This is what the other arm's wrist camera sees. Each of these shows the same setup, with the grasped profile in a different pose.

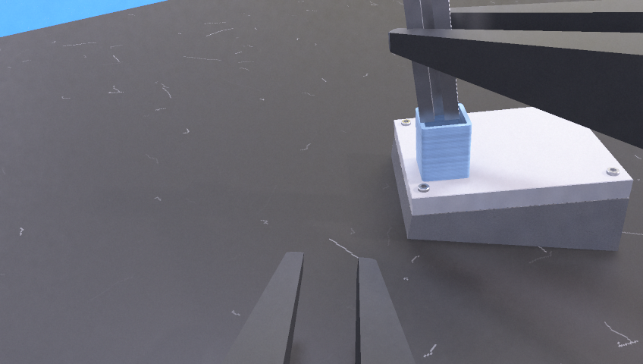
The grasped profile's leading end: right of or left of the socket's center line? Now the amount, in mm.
left, 1.3 mm
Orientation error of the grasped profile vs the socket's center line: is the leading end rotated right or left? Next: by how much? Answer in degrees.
right, 6.0°
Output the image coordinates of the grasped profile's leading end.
x=439, y=110
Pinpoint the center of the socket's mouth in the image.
x=442, y=115
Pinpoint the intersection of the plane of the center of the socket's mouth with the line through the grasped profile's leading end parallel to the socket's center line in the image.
x=439, y=114
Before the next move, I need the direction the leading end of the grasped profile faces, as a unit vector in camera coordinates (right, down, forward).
[0.22, 0.78, 0.58]

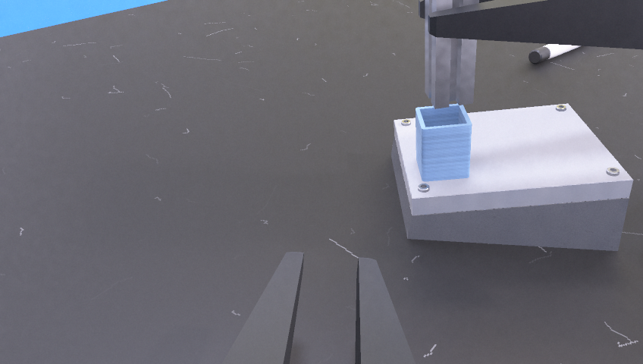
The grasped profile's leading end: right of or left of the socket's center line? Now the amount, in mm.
right, 2.1 mm
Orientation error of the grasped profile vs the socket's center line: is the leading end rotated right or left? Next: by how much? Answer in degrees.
left, 0.4°
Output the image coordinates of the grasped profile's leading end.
x=448, y=97
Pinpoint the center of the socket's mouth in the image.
x=442, y=115
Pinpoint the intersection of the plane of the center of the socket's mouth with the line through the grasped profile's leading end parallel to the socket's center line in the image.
x=448, y=112
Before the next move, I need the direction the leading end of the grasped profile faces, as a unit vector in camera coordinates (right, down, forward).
[0.11, 0.81, 0.58]

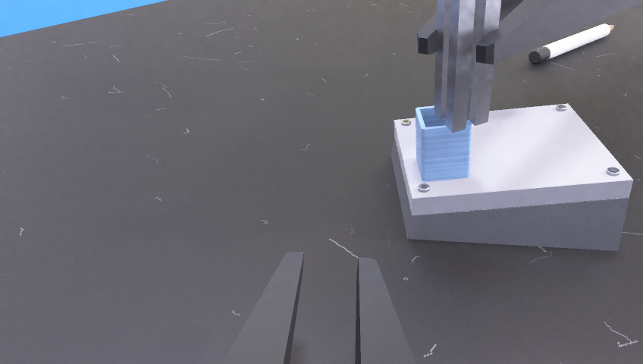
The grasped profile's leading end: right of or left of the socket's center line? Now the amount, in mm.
right, 6.8 mm
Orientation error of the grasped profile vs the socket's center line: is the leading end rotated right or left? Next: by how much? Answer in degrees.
left, 1.3°
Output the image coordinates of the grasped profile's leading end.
x=460, y=116
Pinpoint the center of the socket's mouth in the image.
x=442, y=115
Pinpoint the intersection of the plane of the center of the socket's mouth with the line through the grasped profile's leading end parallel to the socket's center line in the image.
x=460, y=122
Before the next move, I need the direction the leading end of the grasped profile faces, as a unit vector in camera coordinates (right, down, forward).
[0.12, 0.73, 0.68]

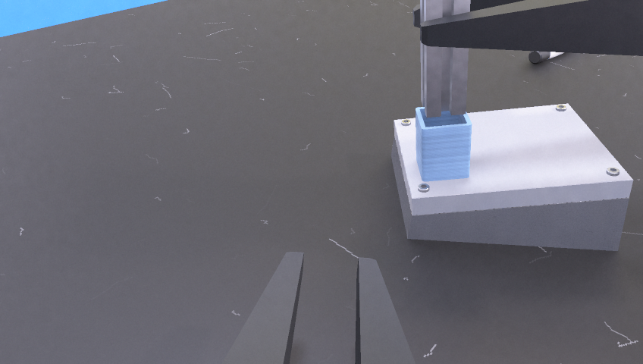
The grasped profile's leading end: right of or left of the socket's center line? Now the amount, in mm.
0.0 mm
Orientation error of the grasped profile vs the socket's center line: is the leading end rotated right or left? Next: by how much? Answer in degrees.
0.0°
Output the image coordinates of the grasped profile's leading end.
x=442, y=107
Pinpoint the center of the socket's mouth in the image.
x=442, y=115
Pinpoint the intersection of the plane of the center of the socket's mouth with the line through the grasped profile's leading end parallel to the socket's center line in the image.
x=442, y=115
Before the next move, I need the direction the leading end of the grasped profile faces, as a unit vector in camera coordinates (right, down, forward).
[0.11, 0.83, 0.55]

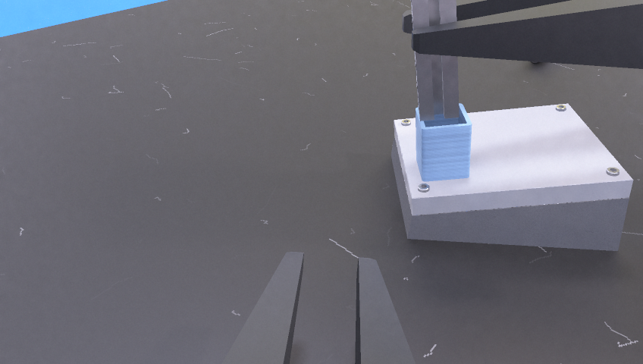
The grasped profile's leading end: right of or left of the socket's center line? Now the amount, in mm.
left, 1.9 mm
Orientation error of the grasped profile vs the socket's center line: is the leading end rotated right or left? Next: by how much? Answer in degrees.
right, 2.9°
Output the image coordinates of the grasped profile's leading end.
x=437, y=110
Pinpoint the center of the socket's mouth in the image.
x=442, y=115
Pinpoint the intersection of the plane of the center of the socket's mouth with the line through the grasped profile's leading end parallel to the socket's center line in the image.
x=437, y=115
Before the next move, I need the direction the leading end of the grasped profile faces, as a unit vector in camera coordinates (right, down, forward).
[0.16, 0.83, 0.54]

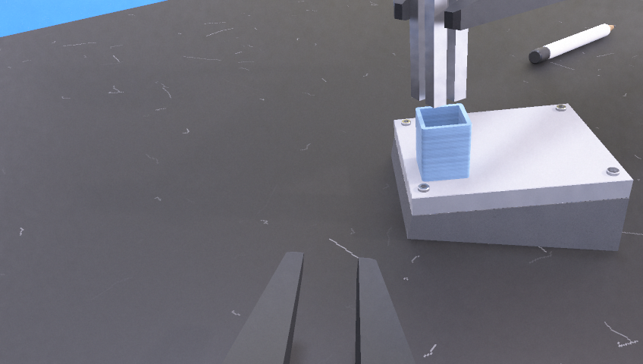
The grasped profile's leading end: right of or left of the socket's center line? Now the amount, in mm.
left, 1.9 mm
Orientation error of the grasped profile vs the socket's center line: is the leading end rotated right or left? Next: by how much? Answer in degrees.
right, 0.2°
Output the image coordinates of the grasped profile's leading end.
x=438, y=97
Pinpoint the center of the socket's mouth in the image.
x=442, y=115
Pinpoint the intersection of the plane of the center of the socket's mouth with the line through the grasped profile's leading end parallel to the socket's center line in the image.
x=437, y=116
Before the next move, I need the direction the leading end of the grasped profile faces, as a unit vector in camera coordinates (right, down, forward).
[0.10, 0.86, 0.51]
